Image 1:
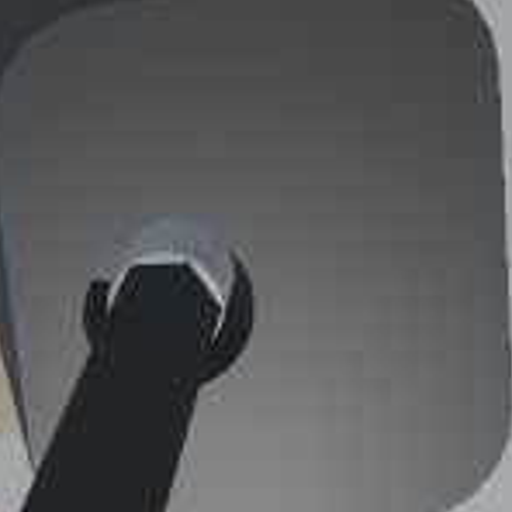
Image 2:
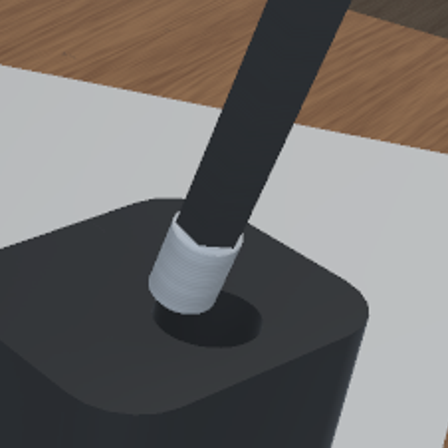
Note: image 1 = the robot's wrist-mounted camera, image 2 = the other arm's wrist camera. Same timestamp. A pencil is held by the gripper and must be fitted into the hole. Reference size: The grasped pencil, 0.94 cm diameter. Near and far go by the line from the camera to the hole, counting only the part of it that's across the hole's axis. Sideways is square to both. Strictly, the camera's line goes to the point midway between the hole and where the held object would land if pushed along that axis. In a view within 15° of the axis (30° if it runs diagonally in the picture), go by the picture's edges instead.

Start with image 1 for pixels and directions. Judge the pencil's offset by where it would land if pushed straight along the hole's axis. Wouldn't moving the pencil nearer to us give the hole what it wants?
No

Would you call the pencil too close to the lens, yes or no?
Yes

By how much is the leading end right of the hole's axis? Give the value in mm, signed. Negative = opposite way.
3

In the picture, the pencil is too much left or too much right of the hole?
Too much right

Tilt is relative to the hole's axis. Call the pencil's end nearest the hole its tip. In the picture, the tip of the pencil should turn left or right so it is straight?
left
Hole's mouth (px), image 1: (169, 312)
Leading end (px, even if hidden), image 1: (179, 267)
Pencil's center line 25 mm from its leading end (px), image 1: (145, 361)
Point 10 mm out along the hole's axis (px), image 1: (187, 347)
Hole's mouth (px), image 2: (207, 316)
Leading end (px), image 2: (179, 293)
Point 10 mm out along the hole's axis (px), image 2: (219, 254)
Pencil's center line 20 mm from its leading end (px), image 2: (229, 181)
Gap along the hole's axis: 5 mm
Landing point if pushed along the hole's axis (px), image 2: (173, 326)
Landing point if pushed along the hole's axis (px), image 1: (169, 250)

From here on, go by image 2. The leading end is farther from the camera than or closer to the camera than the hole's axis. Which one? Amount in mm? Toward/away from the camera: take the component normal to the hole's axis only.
4 mm closer

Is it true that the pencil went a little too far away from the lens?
No
